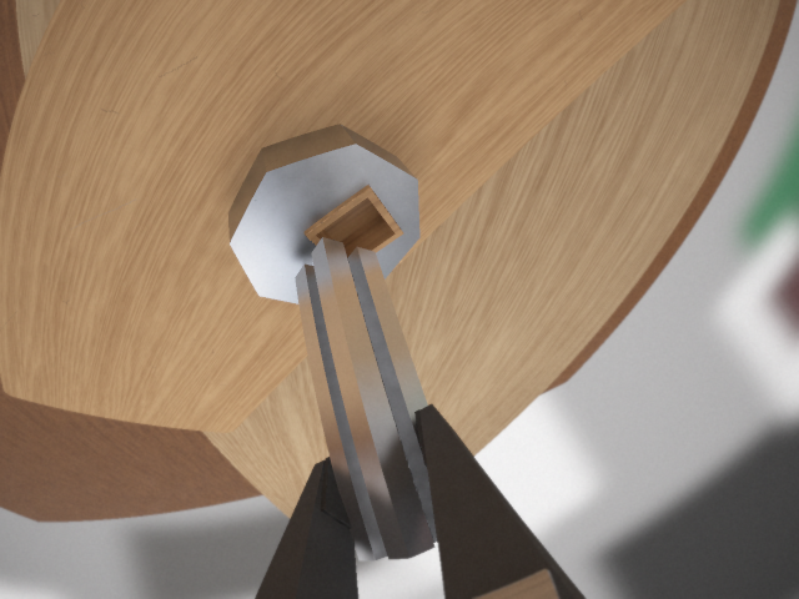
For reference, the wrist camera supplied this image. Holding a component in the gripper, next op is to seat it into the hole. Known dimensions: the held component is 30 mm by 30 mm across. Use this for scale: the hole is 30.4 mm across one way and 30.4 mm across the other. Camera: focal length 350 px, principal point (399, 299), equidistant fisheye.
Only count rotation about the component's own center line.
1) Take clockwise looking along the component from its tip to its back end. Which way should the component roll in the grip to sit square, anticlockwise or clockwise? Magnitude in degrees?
Anticlockwise, 27 degrees

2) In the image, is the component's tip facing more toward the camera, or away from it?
Away

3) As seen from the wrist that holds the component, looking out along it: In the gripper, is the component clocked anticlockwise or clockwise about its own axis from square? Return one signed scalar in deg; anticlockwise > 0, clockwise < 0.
+27

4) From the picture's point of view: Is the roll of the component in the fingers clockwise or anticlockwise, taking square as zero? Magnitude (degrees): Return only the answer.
Anticlockwise, 27 degrees

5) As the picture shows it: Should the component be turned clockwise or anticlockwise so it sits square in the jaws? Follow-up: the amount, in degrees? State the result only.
Clockwise, 27 degrees
